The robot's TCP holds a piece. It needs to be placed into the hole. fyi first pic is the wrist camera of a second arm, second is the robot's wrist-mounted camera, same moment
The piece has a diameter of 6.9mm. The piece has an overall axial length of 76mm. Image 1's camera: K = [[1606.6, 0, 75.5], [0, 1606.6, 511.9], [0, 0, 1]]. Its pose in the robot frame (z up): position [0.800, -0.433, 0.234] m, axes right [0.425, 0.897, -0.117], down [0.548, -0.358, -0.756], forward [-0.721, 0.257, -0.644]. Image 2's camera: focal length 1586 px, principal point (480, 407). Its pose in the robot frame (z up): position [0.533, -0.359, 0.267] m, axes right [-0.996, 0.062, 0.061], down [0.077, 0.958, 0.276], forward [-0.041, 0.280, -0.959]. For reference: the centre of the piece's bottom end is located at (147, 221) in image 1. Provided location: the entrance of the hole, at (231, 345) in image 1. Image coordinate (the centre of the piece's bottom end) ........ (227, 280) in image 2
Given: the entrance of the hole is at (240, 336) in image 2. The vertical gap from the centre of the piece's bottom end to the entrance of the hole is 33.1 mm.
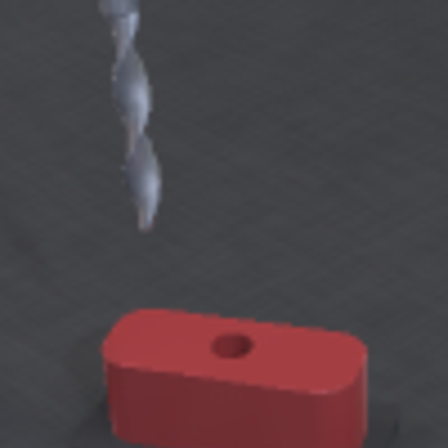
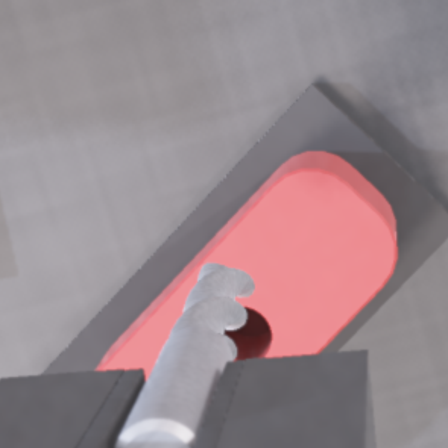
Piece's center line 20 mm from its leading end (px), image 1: (135, 126)
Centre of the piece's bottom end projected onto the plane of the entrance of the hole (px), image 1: (161, 363)

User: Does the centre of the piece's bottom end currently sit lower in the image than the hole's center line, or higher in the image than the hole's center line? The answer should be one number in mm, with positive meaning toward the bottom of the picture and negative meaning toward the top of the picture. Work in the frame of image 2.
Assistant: -15

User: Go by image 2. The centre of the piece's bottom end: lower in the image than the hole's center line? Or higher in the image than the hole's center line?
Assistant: Higher

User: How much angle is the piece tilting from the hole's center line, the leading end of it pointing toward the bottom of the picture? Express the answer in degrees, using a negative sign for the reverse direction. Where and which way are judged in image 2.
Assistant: 1
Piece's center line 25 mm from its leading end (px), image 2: (211, 323)

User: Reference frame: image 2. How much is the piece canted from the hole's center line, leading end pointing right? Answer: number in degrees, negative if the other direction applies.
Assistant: -1

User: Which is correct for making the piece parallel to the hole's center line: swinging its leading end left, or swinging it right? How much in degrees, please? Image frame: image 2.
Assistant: 1° right
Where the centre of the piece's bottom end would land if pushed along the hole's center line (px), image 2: (249, 233)
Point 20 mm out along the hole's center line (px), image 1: (226, 262)
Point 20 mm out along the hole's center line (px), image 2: (228, 371)

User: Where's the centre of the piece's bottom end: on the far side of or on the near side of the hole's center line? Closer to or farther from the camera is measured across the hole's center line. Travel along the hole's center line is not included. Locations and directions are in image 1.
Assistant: Near side

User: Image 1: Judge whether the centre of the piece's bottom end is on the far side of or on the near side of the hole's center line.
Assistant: Near side
